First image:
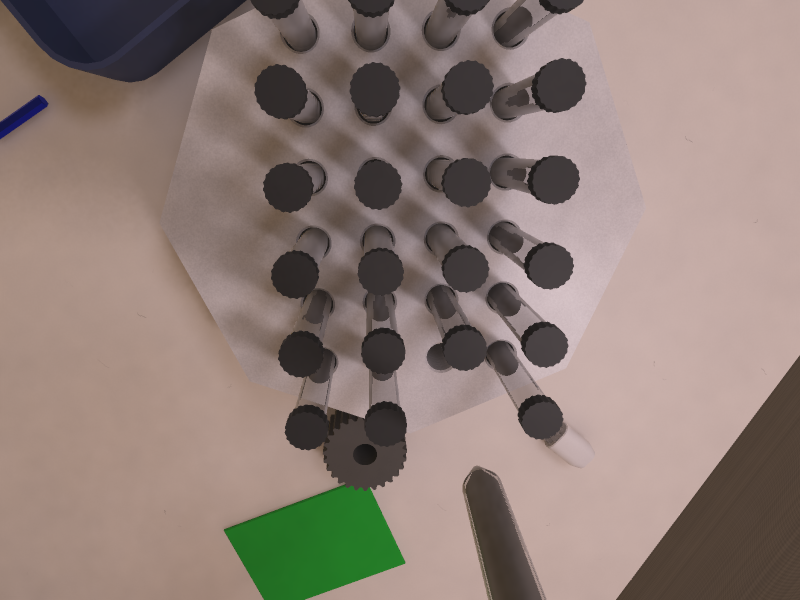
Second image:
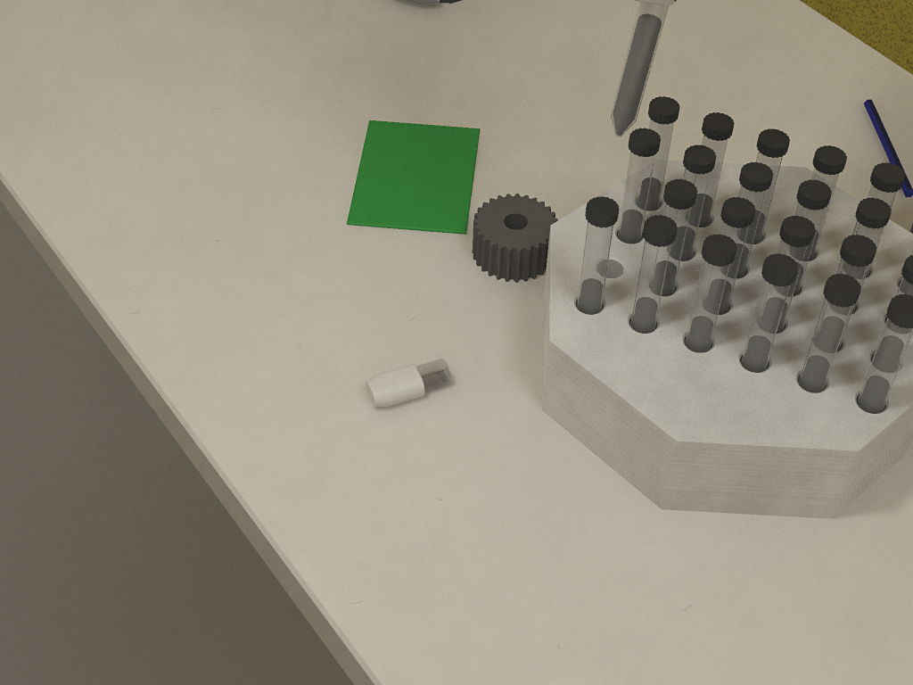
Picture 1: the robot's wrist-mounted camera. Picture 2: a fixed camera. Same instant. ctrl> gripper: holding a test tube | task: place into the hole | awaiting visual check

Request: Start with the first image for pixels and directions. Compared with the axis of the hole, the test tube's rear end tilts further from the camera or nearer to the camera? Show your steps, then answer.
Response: If it were straight, the test tube would be seen about 35° from end-on
It's seen about 29° from end-on
Its rear end leans 35 - 29 = 6° nearer to the camera, so its tip points further from the camera
Answer: nearer
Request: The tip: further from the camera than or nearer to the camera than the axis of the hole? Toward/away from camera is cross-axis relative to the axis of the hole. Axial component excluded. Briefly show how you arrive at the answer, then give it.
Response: The first image: tip at (476, 469), hole at (441, 357)
The second image: tip at (618, 135), hole at (610, 267)
Let g be the gap along the axis, d the offset away from the first image's camera, and s the offset to the right in the first image
s ≈ -1.1 mm
In the first image it looks 36.1 mm out along the axis: 0.4 g + 0.92 d + 0.01 s = 36.1
In the second image it looks 58.1 mm out along the axis: 0.72 g - 0.03 d - 0.69 s = 58.1
Solving: g = 79.8 mm, d = 4.5 mm
Answer: further
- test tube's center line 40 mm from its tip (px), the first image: (502, 554)
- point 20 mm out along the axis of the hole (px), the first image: (447, 375)
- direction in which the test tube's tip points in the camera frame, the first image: [0.00, -0.17, 0.98]
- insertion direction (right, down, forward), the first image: [-0.04, -0.27, 0.96]
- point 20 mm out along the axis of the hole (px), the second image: (614, 237)
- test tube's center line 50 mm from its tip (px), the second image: (644, 41)
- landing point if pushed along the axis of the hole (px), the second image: (600, 264)
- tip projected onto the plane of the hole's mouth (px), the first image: (442, 367)
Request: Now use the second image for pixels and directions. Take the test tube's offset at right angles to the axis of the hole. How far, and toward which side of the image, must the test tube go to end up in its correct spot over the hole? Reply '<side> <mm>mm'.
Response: right 4.9mm
